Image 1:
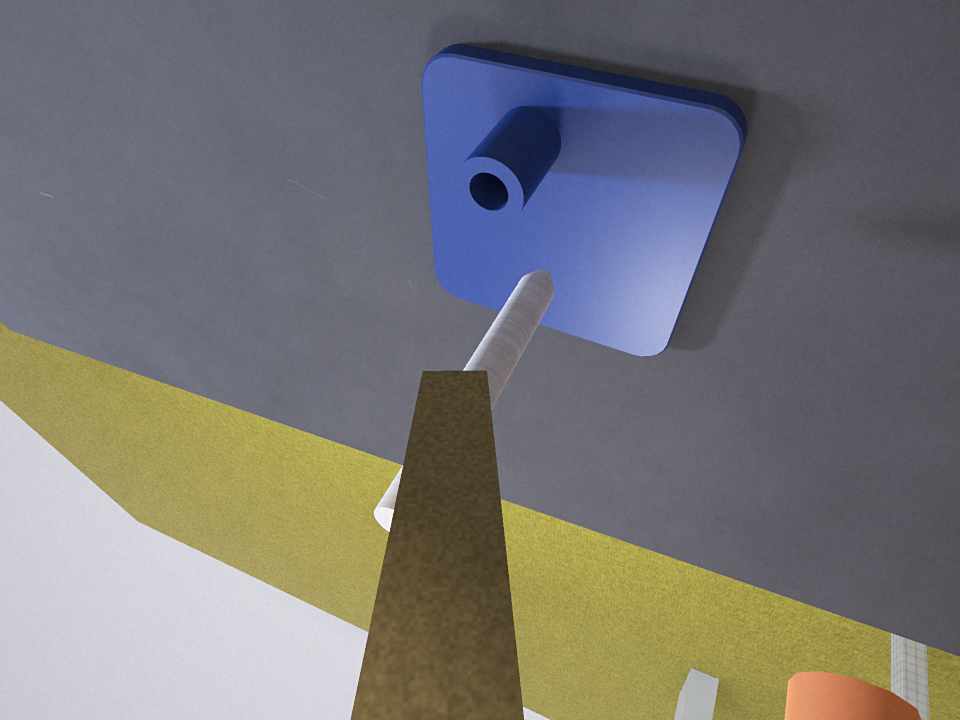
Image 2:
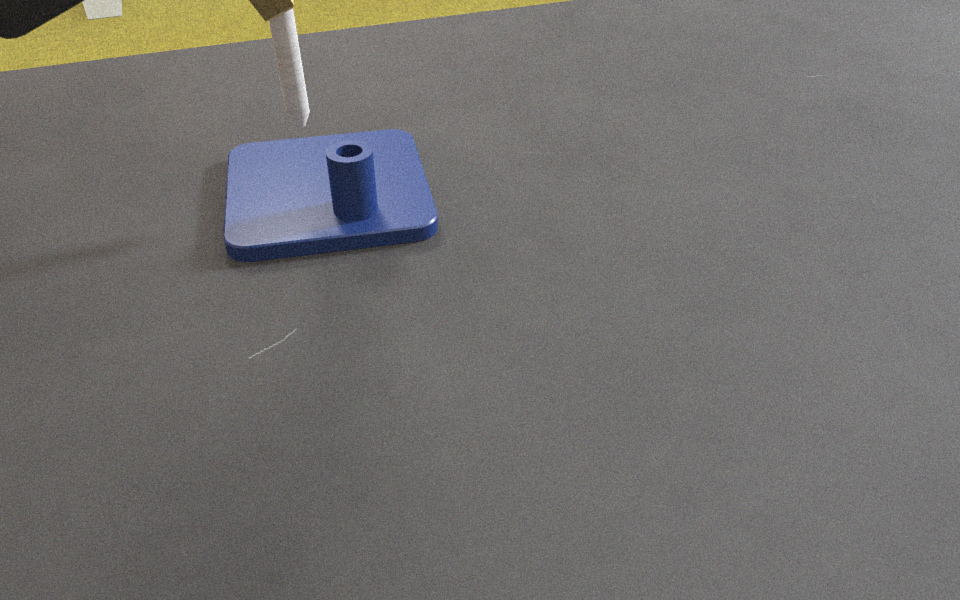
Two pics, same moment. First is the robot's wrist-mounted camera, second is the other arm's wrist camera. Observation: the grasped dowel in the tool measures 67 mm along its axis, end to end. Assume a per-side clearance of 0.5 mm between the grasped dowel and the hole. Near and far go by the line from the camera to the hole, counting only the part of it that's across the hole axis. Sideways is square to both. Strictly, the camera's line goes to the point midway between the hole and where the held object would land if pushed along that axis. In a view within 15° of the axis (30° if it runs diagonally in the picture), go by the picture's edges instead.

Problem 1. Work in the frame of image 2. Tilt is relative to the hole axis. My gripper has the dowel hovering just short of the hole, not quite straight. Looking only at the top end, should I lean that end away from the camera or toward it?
Away from the camera.

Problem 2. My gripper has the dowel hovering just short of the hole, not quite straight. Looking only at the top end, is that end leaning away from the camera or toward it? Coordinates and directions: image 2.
Toward the camera.

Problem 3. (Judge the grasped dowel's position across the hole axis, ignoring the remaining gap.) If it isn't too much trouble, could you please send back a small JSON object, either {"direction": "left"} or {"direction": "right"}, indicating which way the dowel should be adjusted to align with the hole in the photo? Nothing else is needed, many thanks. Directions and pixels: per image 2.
{"direction": "right"}

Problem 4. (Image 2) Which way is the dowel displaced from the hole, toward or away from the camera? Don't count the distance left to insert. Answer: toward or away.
away

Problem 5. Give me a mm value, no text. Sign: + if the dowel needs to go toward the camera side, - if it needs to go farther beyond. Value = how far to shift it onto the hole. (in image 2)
15
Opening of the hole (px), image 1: (488, 192)
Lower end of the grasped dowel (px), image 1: (543, 276)
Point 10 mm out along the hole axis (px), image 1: (468, 217)
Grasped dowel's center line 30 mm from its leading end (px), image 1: (492, 364)
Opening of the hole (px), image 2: (349, 150)
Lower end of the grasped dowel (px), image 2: (299, 124)
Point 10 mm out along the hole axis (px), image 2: (346, 124)
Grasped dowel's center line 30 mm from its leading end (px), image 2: (286, 44)
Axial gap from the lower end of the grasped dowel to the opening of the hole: 4 mm
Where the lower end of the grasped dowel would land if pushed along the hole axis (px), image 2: (301, 135)
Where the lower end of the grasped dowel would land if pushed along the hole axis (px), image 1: (550, 265)
